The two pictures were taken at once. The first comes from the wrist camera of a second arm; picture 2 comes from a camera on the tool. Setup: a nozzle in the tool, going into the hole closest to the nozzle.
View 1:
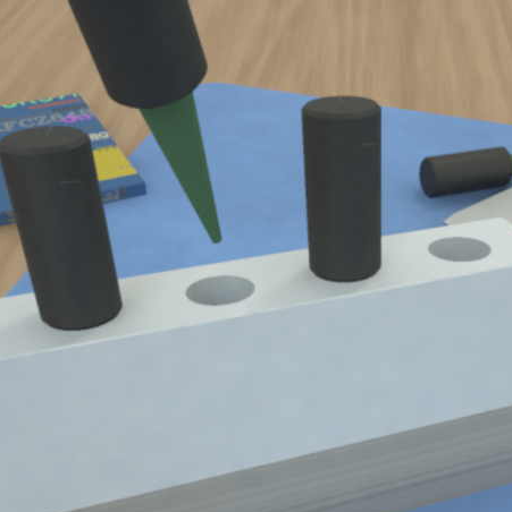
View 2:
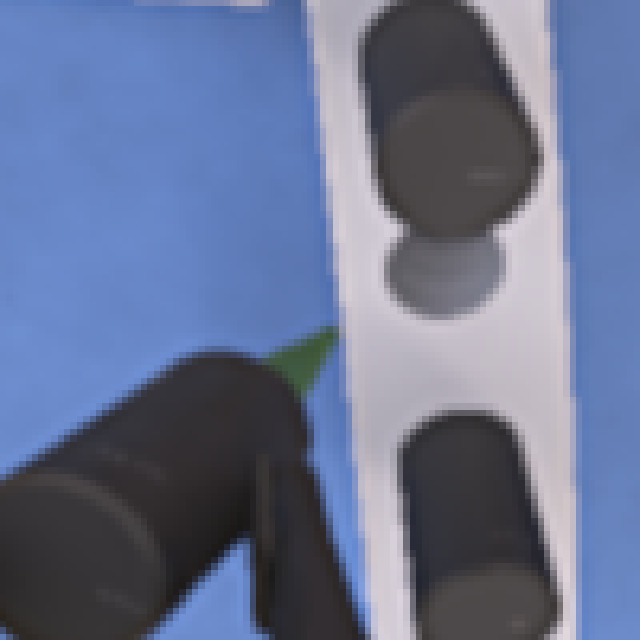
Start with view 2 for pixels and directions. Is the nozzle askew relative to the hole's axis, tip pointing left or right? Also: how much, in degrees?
16 degrees right

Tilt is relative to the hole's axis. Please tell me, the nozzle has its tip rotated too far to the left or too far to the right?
Too far to the right.

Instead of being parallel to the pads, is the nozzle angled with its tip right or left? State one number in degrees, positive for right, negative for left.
23

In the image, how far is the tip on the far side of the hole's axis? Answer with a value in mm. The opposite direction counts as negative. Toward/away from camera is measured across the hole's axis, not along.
-2.9

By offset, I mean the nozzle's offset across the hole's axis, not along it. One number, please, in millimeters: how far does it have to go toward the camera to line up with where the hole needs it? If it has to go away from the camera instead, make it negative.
-2.9 mm

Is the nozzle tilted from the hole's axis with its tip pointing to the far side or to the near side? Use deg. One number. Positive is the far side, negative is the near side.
15

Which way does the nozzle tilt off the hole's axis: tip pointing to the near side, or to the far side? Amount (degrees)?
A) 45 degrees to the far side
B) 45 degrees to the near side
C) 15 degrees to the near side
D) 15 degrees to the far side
D

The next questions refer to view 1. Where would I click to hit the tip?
(217, 239)

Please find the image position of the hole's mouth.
(220, 290)

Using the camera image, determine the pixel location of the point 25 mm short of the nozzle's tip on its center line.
(182, 147)

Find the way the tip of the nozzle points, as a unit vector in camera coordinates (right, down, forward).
[0.13, 0.58, 0.80]

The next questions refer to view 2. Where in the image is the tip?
(332, 333)

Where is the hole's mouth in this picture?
(445, 268)

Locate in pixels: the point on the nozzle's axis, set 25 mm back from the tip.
(272, 388)

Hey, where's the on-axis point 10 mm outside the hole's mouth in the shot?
(452, 298)

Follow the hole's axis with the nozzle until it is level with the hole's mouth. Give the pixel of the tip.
(329, 268)

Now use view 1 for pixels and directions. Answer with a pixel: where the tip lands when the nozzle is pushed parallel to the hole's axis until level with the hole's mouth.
(226, 319)
